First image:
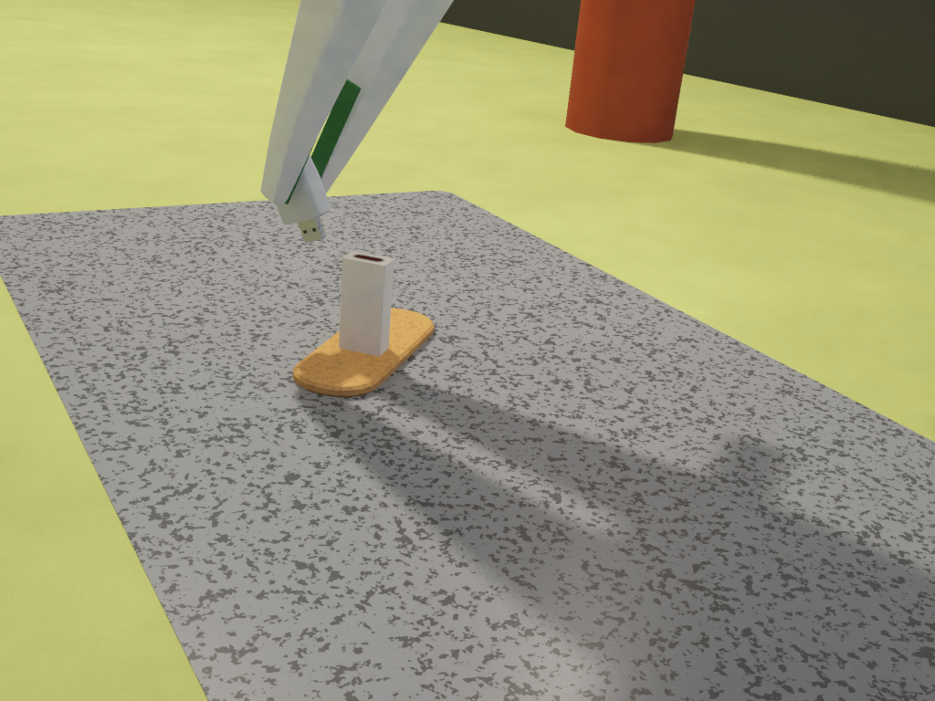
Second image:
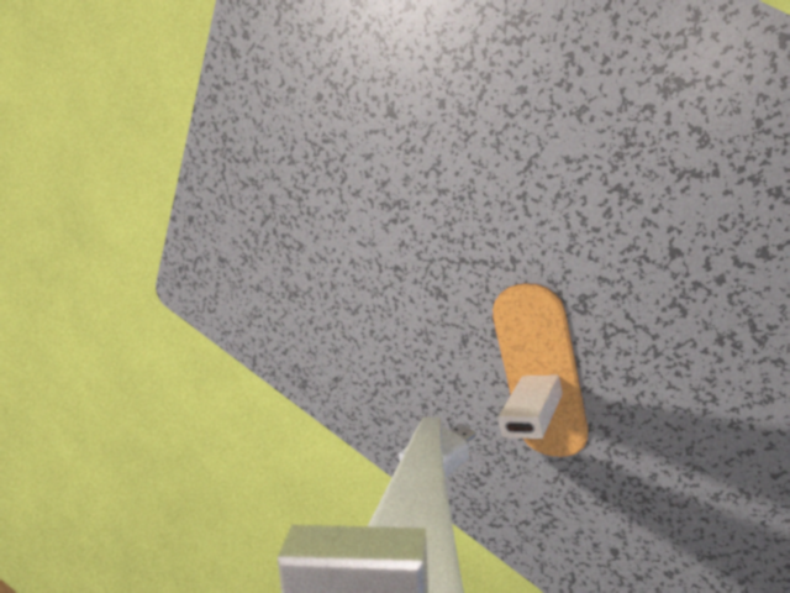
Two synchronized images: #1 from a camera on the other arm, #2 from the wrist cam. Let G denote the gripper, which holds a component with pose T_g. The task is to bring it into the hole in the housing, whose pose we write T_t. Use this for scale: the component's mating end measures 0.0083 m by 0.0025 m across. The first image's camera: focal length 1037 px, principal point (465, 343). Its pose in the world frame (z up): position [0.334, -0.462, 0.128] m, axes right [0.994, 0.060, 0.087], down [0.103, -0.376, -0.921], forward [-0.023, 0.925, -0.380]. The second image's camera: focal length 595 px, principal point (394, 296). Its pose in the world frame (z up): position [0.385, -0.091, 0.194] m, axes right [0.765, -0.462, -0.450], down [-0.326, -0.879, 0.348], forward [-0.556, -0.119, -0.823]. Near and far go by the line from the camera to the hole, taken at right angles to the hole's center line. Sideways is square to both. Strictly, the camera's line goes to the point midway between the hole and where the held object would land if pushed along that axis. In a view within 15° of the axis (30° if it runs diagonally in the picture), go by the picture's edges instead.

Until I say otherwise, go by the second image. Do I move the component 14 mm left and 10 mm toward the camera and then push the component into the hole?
No. That move goes the wrong way. Swing the component's rear end 17° right and 17° toward the camera, pivoting on its leading end. Turn it 11° counterclockwise, as seen from its rear end. Move the component 14 mm right and 10 mm toward the camera. Then guide it straight in.

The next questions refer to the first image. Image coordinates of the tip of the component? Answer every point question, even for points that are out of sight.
(315, 239)

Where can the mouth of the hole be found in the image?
(368, 258)

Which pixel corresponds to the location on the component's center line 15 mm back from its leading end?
(298, 192)

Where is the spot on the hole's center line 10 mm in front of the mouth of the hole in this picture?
(370, 225)

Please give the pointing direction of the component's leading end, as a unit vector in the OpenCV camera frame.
[0.31, 0.91, 0.28]

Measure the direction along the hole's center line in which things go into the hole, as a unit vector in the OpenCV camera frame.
[-0.09, 0.92, 0.38]

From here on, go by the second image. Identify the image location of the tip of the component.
(467, 429)

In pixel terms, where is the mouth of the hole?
(519, 427)

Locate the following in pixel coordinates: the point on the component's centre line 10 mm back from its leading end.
(446, 445)

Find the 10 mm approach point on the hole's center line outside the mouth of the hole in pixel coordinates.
(510, 444)

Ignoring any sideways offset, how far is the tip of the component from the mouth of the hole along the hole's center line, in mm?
3 mm

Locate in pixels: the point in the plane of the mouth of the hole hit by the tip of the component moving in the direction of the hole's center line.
(470, 425)

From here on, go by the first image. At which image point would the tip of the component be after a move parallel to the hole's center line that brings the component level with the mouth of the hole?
(315, 247)

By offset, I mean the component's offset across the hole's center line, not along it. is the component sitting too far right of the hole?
no

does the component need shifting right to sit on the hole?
yes
